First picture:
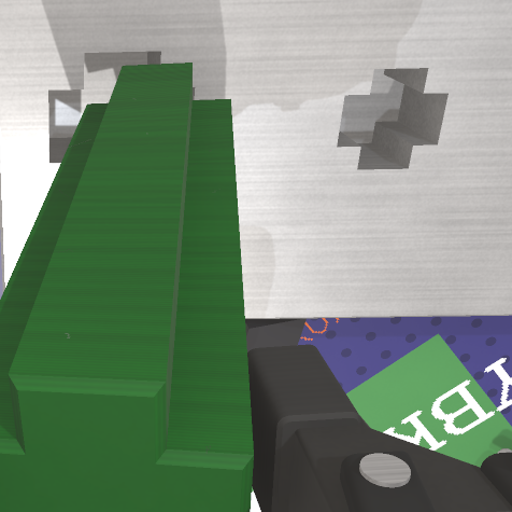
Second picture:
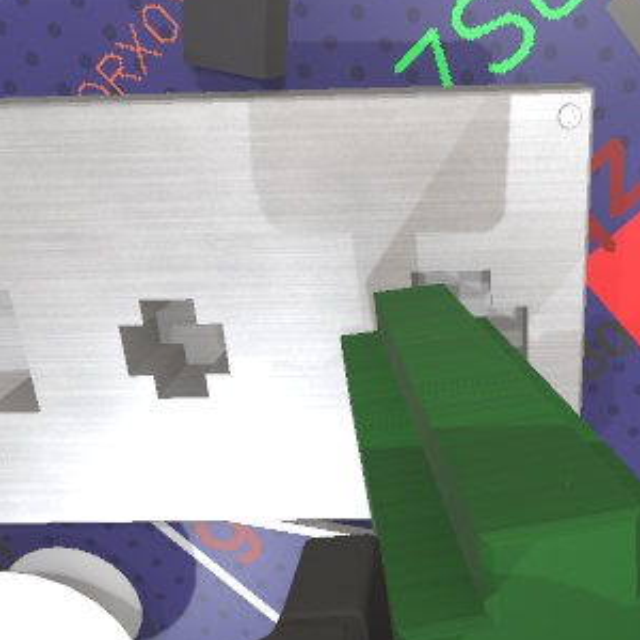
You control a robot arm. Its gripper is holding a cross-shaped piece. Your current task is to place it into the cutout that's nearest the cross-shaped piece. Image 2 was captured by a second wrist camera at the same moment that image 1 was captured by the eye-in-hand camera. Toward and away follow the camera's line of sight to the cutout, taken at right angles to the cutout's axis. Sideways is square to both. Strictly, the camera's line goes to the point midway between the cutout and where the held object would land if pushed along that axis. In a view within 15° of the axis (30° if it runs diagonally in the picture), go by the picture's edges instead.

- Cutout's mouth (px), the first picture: [120, 126]
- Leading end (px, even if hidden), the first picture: [158, 132]
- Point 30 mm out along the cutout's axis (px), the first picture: [132, 158]
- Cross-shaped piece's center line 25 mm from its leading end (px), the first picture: [151, 169]
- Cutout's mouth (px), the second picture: [452, 345]
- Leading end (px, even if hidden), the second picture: [416, 358]
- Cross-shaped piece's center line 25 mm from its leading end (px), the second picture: [430, 387]
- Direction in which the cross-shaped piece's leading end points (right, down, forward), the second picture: [-0.17, -0.36, 0.92]
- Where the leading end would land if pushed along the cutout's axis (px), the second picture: [418, 346]
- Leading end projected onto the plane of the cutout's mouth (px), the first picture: [153, 124]
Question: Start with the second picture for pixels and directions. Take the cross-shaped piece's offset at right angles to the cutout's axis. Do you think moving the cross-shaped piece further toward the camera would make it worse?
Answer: No
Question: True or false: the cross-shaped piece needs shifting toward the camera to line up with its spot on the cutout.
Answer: True
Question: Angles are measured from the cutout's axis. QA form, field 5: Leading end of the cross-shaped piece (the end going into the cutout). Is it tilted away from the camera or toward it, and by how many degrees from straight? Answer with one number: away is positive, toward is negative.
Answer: 6.3°
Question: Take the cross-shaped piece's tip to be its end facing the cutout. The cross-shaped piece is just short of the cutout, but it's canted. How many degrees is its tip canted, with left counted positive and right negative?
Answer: +10.1°
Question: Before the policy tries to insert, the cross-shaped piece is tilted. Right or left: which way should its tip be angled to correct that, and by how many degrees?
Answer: Right, 10.1 degrees
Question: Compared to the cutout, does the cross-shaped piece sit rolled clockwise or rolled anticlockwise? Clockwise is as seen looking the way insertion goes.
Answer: Anticlockwise
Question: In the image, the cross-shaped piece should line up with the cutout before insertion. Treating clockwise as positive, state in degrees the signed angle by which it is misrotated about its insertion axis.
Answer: -3.7°
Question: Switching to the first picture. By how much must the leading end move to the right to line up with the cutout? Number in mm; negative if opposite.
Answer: -8.1
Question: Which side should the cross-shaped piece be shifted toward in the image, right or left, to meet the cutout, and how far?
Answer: Left, 8.1 mm
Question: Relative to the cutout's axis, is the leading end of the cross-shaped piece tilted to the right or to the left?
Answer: Right
